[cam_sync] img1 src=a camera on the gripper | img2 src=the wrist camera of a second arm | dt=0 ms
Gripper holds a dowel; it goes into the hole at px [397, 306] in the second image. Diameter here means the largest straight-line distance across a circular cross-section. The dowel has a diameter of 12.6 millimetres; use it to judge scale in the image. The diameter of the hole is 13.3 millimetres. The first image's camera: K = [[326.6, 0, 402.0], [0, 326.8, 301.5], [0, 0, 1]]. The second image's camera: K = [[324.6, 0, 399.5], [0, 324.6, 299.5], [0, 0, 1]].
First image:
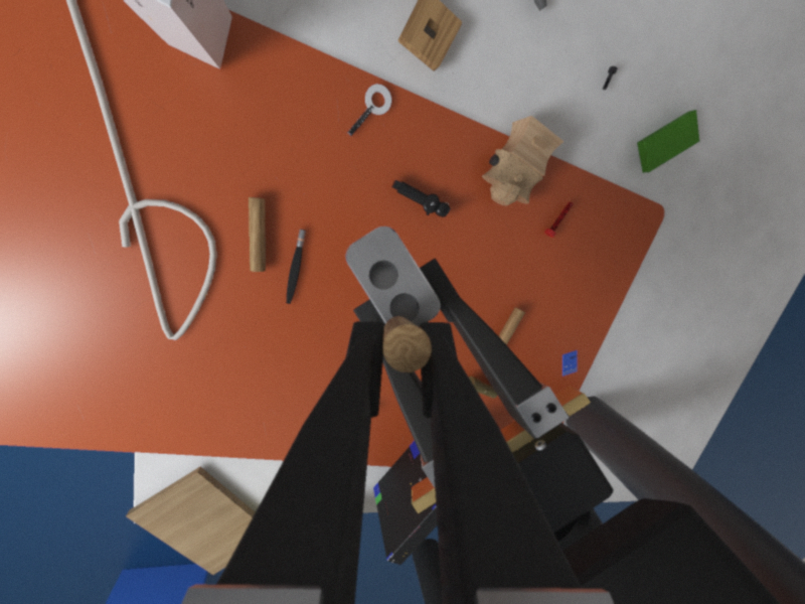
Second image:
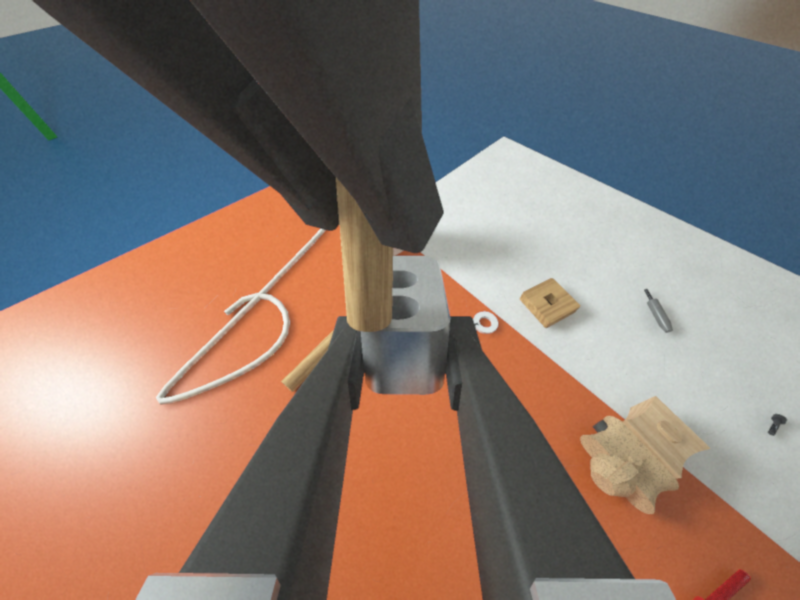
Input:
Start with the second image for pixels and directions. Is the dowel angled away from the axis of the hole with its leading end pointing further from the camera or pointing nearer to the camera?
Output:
Further
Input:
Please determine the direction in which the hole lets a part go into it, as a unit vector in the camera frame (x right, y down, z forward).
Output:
[0.01, 0.85, 0.53]
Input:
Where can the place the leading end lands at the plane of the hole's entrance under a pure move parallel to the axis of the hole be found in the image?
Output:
(369, 320)
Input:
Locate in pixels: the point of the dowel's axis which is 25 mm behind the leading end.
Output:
(367, 233)
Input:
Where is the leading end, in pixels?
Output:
(369, 317)
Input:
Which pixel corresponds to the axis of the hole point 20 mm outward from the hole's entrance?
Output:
(397, 244)
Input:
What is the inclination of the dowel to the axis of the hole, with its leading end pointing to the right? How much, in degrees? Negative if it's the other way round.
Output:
-2
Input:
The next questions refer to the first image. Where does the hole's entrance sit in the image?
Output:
(404, 307)
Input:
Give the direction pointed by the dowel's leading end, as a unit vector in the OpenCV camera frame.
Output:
[-0.05, 0.01, 1.00]
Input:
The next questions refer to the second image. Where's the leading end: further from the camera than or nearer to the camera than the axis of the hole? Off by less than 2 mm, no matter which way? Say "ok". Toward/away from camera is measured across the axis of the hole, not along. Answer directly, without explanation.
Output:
Nearer
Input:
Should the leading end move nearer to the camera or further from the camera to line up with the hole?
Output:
Further
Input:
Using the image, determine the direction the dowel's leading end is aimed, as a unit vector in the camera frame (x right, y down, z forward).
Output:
[-0.03, 0.82, 0.56]
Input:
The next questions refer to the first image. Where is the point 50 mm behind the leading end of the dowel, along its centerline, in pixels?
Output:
(404, 343)
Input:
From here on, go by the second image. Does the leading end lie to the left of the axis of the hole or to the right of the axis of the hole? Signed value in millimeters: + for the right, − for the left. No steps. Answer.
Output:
-8.3
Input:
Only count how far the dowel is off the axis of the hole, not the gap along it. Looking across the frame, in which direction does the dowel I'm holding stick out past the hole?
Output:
To the left.
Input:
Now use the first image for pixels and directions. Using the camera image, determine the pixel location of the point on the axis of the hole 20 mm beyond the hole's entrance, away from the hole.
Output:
(404, 307)
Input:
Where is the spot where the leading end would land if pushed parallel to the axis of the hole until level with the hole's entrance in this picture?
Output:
(398, 330)
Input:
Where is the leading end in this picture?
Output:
(398, 330)
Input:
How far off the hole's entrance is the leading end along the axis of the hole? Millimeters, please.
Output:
1.0 mm
